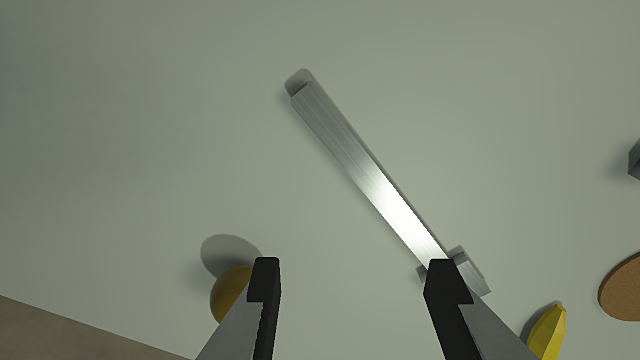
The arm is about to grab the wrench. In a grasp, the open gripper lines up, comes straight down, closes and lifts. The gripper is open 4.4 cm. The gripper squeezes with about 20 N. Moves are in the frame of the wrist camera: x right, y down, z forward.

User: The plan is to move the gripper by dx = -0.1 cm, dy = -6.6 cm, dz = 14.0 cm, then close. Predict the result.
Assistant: It swings in the fingers, since they grip too far from its center of mass.
